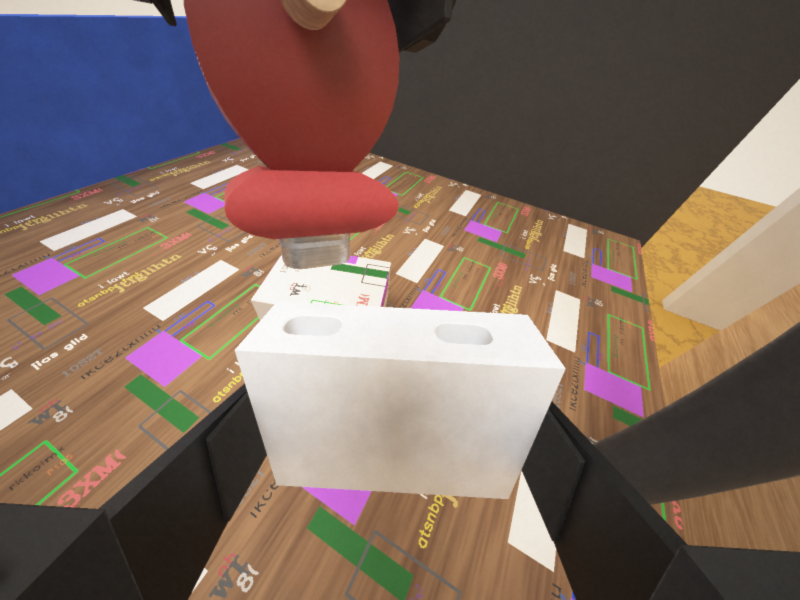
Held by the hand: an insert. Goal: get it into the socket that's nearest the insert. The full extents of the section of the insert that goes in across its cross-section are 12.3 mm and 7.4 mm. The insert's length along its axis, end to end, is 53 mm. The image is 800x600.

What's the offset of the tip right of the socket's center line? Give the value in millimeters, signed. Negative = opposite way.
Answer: 2.4

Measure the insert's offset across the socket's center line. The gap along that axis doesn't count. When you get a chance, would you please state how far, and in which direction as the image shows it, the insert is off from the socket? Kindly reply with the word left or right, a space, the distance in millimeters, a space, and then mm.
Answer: right 2.4 mm

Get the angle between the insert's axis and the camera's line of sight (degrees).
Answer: 70

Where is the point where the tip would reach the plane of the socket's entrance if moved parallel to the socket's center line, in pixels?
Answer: (325, 329)

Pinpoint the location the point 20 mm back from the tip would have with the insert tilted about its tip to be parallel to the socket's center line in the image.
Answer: (304, 138)

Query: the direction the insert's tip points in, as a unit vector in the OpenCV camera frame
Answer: [-0.06, 0.88, 0.47]

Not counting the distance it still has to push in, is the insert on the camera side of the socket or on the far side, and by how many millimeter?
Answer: On the camera side, 2.6 mm.

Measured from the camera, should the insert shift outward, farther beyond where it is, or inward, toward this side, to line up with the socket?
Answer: Outward

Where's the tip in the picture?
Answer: (317, 260)

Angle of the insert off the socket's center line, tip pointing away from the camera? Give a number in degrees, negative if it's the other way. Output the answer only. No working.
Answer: 0

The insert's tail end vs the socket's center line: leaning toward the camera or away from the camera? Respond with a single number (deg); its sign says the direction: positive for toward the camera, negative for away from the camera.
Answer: 0

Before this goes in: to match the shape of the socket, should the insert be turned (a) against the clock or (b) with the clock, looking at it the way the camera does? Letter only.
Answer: b

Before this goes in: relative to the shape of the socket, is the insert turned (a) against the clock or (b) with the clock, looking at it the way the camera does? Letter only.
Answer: a

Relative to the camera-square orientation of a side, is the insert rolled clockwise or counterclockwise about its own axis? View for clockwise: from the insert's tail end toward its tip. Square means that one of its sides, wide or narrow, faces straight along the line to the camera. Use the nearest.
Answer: counterclockwise

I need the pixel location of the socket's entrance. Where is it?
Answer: (313, 324)

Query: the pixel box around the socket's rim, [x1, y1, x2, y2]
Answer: [283, 314, 342, 335]

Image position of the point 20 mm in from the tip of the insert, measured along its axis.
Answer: (307, 138)
